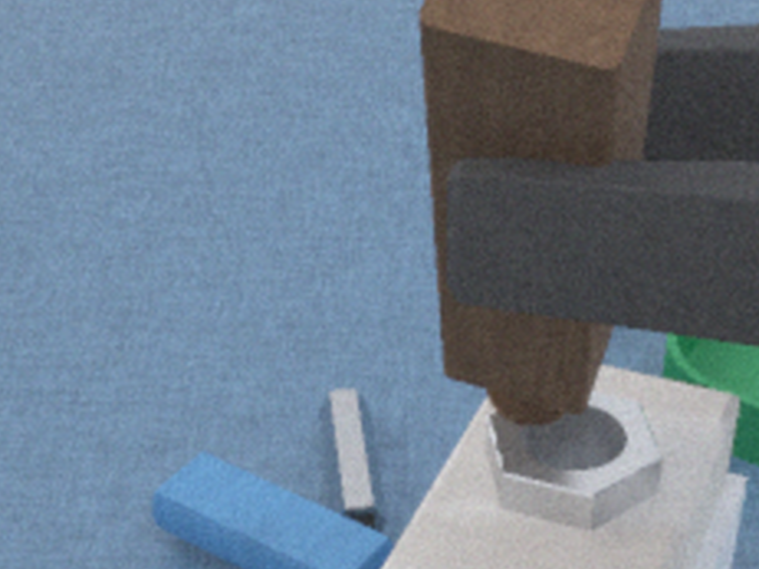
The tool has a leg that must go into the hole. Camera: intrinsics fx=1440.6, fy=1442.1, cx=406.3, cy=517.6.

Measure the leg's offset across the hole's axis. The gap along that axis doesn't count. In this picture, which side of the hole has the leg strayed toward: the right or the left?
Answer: It has strayed toward the left.
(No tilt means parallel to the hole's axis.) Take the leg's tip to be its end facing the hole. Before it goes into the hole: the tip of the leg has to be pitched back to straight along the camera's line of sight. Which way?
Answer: Toward the lens
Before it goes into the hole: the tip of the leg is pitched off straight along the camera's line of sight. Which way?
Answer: Away from the lens
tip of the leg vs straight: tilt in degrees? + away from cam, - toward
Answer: +25°
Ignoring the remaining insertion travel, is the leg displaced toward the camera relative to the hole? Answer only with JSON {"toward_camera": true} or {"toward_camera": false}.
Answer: {"toward_camera": false}
